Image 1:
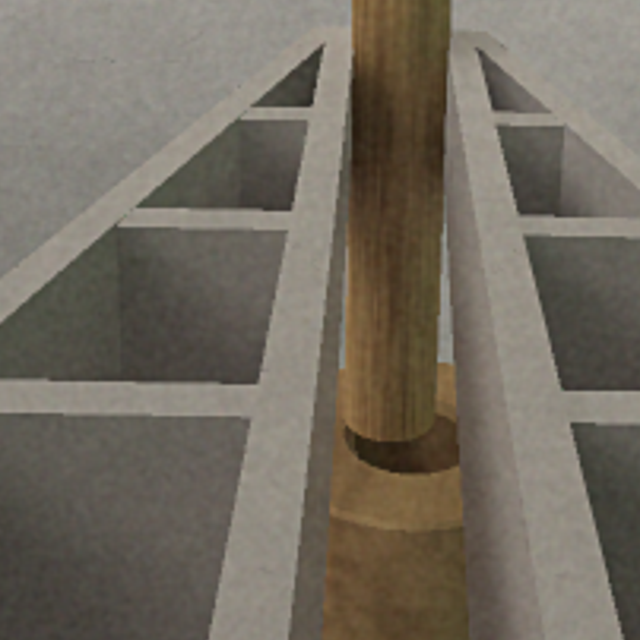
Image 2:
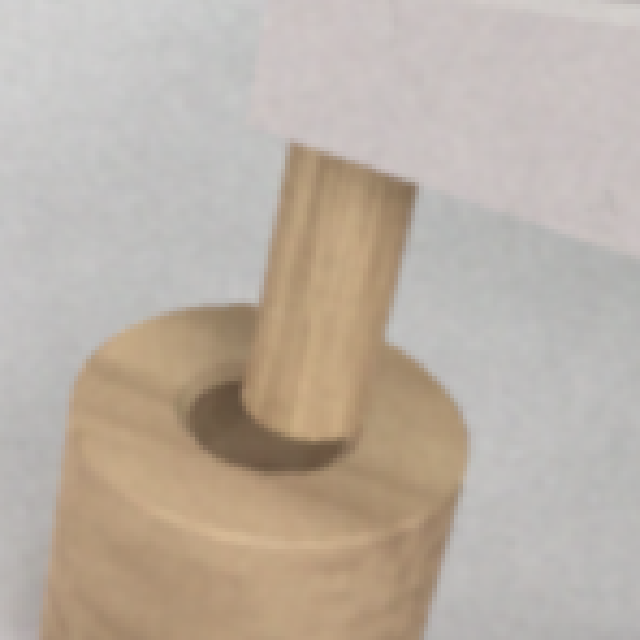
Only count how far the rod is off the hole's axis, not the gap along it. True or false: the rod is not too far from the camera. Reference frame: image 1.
True

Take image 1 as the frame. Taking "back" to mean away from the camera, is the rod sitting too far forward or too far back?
too far forward

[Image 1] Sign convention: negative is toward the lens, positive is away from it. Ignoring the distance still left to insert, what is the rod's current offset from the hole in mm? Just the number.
-2

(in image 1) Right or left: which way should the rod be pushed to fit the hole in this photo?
It should be pushed to the right.

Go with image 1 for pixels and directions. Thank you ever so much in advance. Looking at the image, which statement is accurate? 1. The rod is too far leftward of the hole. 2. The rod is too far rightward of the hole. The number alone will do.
1
